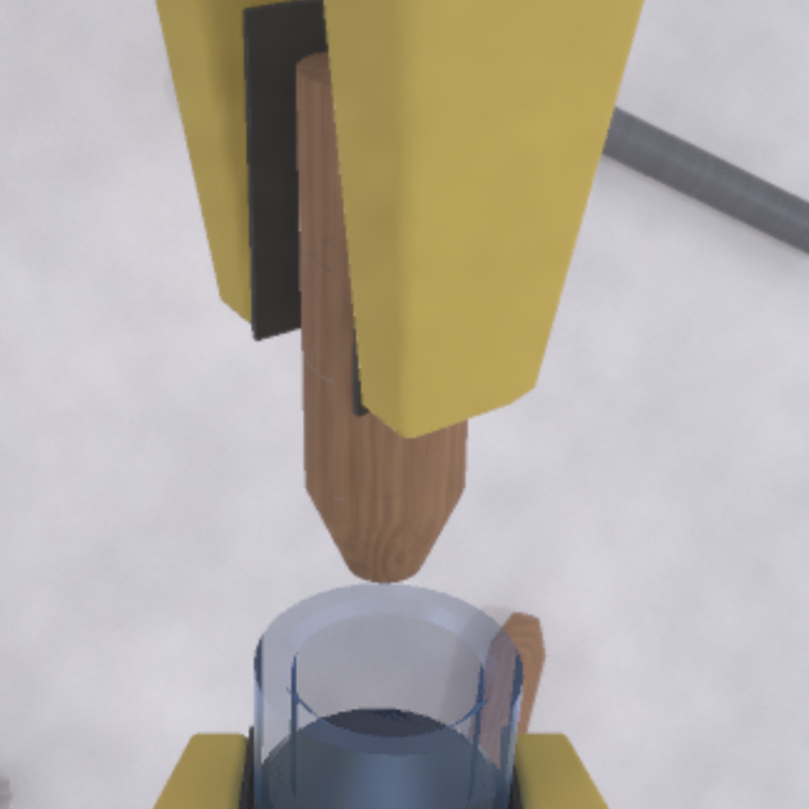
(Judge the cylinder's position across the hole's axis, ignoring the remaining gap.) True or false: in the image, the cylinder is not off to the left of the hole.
False
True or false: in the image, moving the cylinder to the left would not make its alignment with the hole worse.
False
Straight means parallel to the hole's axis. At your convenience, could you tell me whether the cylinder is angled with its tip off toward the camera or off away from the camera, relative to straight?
Toward
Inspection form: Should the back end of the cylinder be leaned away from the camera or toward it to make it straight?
The back end should be leaned 2° toward the camera.
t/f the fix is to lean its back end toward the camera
true
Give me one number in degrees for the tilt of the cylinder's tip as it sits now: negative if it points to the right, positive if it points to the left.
-2°
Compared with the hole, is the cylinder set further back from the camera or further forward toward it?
Further back
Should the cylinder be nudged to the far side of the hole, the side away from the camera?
No
